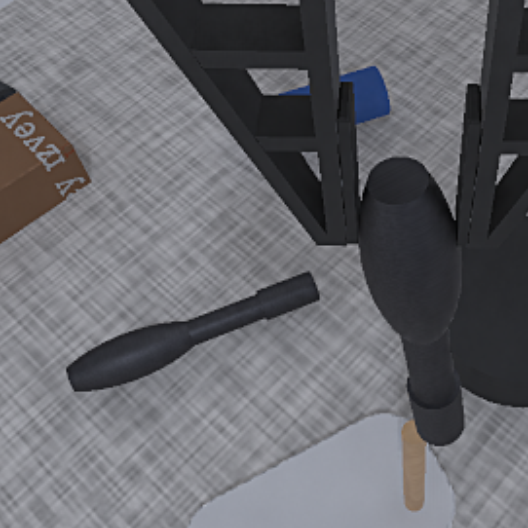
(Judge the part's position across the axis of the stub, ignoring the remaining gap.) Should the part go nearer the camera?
No
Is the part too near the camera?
Yes
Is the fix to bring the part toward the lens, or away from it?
Away from the lens, 2.5 mm.
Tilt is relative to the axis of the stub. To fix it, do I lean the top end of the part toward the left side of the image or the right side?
Right side
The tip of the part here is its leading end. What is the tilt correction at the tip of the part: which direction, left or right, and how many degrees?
Left, 6°
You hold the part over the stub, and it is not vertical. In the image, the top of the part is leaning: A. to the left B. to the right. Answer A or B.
A
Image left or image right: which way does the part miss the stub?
Image right
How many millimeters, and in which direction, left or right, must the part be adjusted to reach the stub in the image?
5.2 mm, left
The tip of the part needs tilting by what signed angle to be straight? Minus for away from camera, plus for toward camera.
-2°
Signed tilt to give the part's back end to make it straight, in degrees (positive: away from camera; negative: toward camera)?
-2°
